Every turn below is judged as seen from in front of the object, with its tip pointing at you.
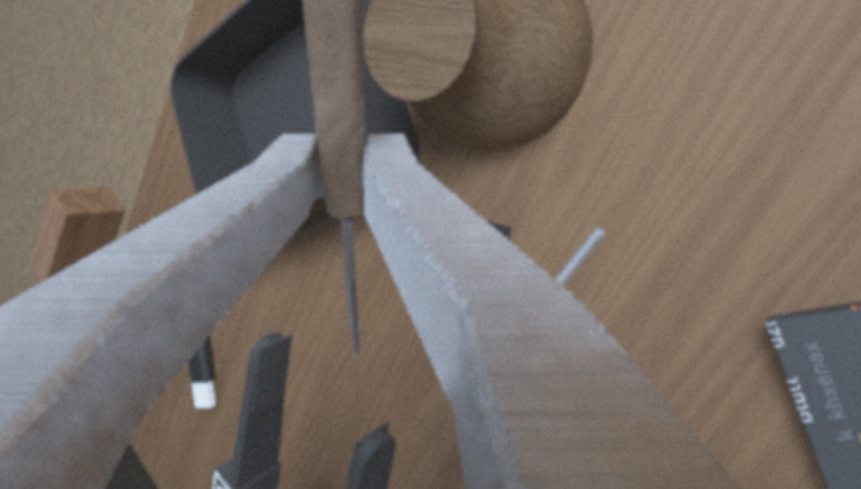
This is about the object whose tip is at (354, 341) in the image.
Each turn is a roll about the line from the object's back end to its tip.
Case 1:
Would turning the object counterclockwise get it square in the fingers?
Yes
